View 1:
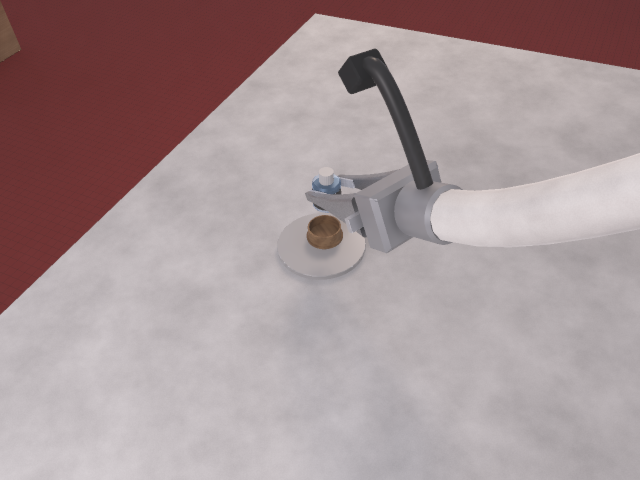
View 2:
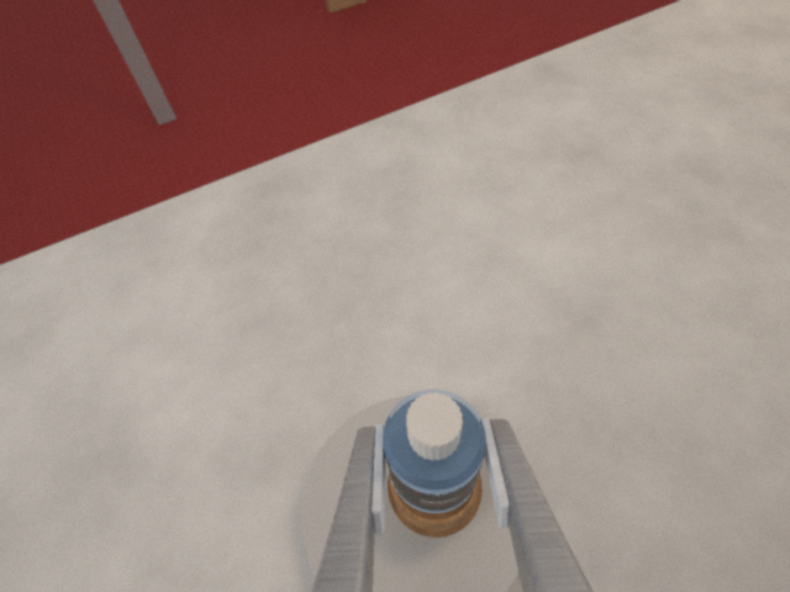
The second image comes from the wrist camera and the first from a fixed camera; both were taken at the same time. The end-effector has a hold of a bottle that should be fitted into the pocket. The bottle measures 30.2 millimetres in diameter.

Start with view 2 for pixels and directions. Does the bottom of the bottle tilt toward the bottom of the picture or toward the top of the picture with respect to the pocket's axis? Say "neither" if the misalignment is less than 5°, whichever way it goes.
neither
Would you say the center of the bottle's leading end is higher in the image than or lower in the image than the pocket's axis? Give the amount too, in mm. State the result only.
8 mm lower
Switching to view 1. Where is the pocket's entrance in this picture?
(324, 226)
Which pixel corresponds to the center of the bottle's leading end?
(327, 204)
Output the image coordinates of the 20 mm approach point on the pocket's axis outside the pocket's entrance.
(323, 212)
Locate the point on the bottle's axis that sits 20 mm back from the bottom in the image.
(326, 190)
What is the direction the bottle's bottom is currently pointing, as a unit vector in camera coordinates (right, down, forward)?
[0.03, 0.70, 0.71]
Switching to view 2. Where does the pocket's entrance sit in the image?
(434, 475)
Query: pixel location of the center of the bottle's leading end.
(433, 467)
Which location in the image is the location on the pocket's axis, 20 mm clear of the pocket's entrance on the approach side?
(433, 460)
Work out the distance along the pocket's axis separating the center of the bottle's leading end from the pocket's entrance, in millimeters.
38
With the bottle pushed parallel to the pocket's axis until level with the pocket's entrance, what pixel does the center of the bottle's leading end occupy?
(434, 496)
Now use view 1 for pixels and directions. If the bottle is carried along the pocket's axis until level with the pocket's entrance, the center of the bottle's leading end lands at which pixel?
(328, 230)
